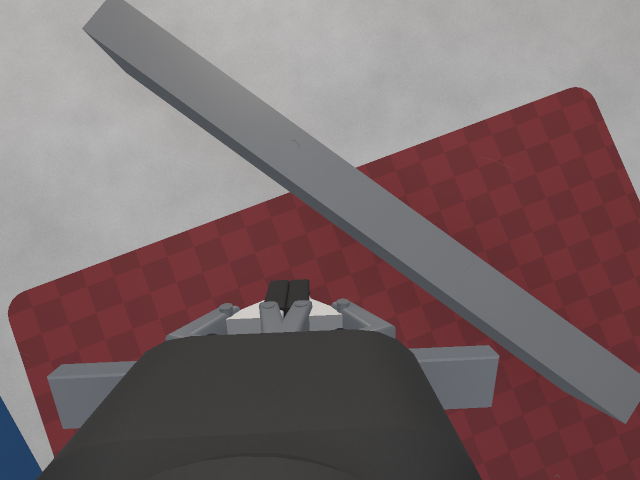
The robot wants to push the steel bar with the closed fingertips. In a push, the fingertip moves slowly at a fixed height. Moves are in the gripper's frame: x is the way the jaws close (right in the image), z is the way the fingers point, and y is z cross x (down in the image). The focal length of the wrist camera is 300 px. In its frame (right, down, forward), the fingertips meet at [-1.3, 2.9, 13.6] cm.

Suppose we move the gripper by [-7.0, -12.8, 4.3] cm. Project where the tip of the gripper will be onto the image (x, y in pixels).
[133, 21]

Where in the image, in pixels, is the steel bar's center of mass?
[358, 209]

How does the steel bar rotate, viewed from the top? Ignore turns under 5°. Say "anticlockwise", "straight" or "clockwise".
clockwise
